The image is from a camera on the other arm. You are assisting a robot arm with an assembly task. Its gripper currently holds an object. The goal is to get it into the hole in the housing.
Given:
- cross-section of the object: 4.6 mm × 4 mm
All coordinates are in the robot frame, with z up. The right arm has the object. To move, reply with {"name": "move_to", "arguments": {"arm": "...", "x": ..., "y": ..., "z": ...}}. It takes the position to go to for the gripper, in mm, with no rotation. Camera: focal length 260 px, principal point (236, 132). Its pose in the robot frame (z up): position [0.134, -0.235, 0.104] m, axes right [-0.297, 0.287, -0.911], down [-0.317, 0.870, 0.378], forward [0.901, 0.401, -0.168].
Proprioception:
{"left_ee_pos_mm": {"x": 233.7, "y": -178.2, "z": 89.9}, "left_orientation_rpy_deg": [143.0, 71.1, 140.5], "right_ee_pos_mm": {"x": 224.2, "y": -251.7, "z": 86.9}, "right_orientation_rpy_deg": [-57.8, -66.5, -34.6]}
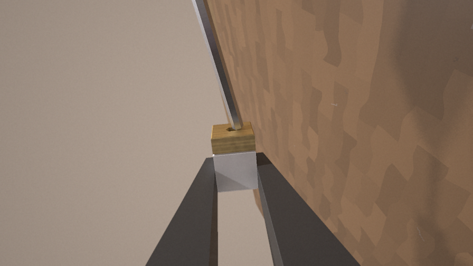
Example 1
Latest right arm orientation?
[-57.8, -66.5, -34.6]
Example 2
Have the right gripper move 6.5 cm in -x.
{"name": "move_to", "arguments": {"arm": "right", "x": 159.2, "y": -251.7, "z": 86.9}}
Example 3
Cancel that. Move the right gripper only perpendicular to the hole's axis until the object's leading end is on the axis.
{"name": "move_to", "arguments": {"arm": "right", "x": 225.0, "y": -252.2, "z": 89.2}}
